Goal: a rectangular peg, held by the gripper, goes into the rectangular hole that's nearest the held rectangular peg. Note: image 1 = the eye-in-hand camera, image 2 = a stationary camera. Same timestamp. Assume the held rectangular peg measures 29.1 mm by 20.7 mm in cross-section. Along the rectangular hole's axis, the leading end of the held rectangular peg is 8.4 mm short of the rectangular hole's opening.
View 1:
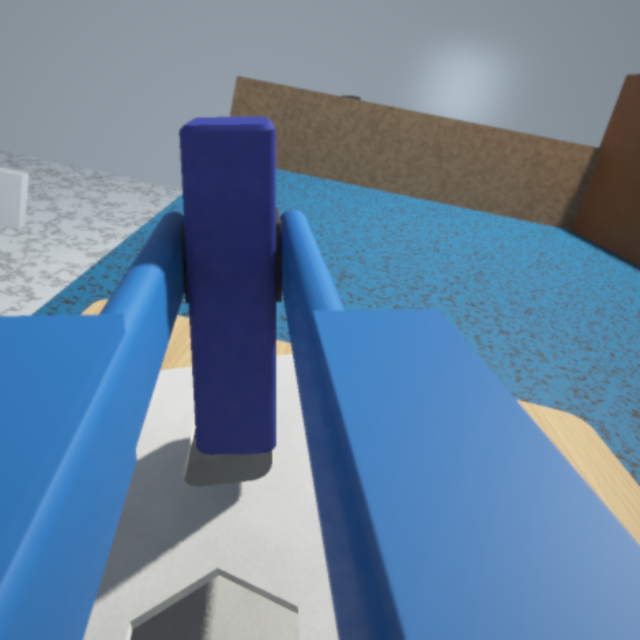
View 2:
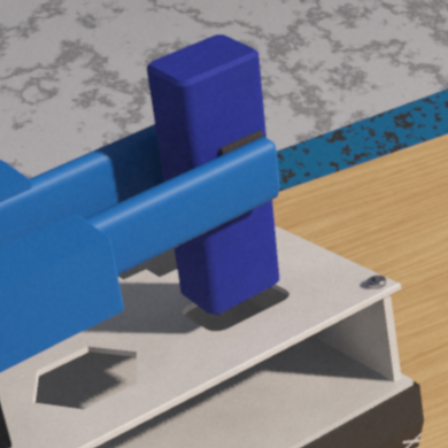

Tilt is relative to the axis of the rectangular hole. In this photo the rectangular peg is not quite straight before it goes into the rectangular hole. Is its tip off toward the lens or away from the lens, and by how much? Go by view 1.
Away from the lens, 2°

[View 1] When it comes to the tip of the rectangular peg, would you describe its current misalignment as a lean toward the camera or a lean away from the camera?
Away

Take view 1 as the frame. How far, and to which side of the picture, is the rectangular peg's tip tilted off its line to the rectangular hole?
8° to the left

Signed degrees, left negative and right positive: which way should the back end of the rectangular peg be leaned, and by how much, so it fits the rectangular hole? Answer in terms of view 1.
-8°

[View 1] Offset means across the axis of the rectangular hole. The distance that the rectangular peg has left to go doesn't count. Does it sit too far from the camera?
No.

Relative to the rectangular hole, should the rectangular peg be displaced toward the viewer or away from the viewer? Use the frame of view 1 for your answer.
Away from the viewer

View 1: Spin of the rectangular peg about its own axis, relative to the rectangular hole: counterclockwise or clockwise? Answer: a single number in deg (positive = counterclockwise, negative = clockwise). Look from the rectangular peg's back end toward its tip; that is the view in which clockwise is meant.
+2

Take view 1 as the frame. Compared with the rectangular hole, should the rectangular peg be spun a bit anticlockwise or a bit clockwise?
clockwise
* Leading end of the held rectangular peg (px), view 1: [237, 419]
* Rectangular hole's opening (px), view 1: [230, 439]
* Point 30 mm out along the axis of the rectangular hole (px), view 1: [212, 347]
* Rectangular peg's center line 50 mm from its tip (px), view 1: [232, 249]
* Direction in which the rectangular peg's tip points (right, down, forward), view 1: [0.02, 0.96, 0.26]
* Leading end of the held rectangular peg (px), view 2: [230, 287]
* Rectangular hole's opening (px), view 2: [235, 302]
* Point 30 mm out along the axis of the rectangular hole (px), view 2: [219, 223]
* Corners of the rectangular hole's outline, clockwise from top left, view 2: [176, 310], [254, 273], [296, 294], [215, 335]
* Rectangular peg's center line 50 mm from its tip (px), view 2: [213, 154]
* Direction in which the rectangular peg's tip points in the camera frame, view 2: [0.12, 0.79, 0.61]
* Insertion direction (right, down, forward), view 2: [0.19, 0.84, 0.50]
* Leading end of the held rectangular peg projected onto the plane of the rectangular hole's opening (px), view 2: [234, 309]
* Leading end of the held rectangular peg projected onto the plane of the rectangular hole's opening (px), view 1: [242, 445]

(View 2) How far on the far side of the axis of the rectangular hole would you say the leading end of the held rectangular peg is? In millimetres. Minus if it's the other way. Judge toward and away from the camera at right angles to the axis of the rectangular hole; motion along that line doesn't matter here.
-4.5

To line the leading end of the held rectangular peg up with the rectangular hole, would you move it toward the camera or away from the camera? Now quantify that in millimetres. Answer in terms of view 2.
Away, 4.5 mm

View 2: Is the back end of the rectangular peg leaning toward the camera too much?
Yes

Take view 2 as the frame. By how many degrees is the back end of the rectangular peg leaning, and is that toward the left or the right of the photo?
4°, toward the right.
